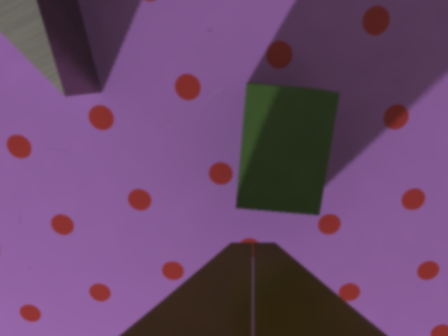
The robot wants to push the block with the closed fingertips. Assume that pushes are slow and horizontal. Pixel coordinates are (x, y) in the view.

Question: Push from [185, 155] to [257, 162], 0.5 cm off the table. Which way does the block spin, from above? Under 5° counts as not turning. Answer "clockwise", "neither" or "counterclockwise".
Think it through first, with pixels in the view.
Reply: In the view, it goes mostly right.
The center of mass is at [281, 144]. Projected to the push's height, it's at [279, 140].
The push's line passes below the center of mass.
Pushing right, below the center of mass, turns it counterclockwise.
Answer: counterclockwise
